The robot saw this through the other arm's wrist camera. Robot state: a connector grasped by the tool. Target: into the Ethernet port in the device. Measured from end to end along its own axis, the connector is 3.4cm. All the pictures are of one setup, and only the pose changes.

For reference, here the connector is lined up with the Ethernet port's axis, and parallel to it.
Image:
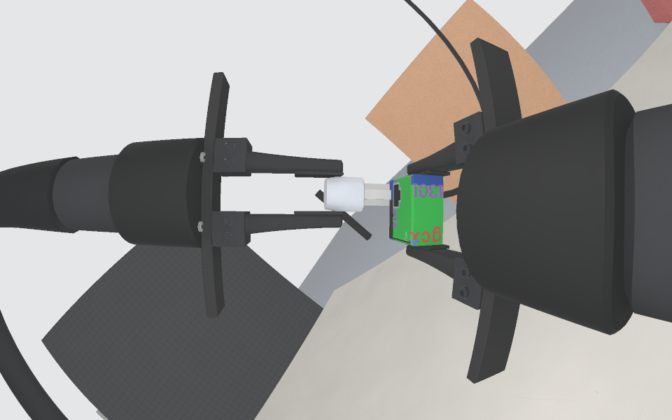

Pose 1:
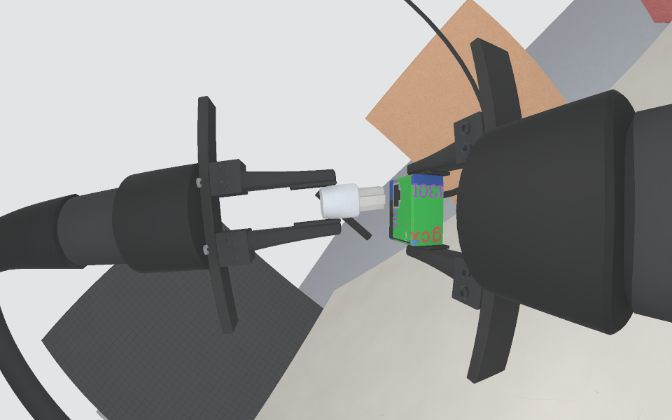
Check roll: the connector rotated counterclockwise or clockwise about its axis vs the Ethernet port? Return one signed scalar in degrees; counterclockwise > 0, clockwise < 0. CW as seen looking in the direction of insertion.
-15
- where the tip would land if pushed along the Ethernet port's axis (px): [393, 197]
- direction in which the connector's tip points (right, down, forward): [0.98, -0.11, 0.17]
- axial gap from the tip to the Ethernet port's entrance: 6.7 mm

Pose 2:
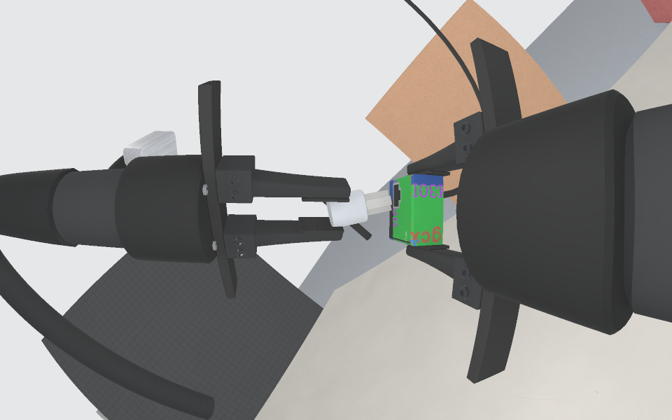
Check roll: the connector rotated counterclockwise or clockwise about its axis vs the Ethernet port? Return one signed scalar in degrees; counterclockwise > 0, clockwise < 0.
-1
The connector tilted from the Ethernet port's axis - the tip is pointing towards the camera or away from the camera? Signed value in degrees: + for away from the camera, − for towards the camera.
+1
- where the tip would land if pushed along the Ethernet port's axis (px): [392, 200]
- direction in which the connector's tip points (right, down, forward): [0.97, -0.20, 0.17]
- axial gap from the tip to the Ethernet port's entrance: 2.6 mm

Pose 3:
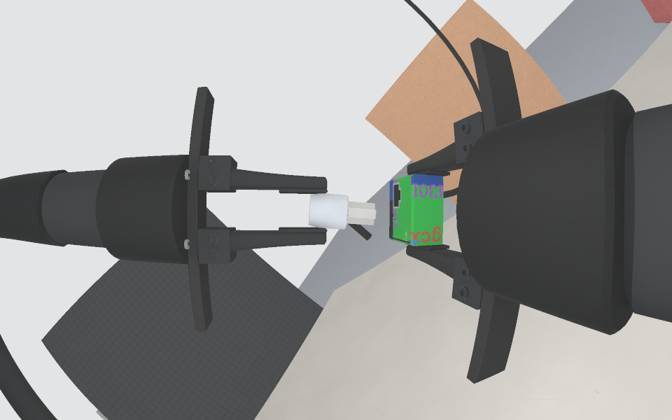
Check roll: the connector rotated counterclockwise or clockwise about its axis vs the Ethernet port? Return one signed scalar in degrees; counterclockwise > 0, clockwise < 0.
0
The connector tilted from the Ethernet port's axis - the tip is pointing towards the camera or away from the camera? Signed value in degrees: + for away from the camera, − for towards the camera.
-3
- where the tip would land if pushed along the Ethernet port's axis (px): [395, 214]
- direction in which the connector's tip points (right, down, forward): [0.99, 0.07, 0.12]
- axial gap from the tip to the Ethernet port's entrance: 13.1 mm

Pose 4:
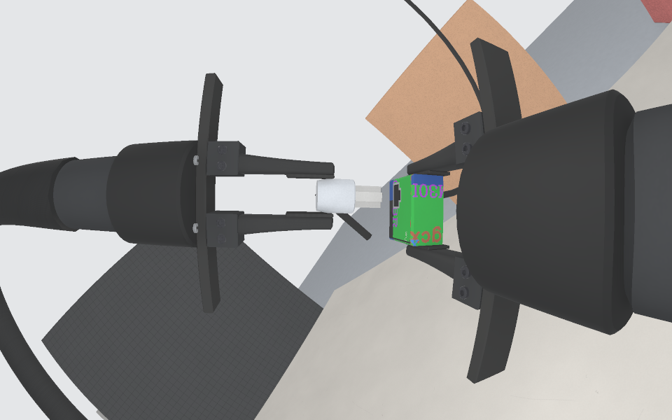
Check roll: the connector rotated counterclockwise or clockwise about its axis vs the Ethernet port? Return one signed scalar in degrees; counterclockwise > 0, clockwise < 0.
-2
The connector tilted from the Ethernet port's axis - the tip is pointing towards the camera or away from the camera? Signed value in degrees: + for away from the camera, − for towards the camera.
-1
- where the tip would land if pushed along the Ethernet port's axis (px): [394, 197]
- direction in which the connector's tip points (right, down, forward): [0.99, 0.02, 0.16]
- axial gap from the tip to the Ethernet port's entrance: 9.3 mm
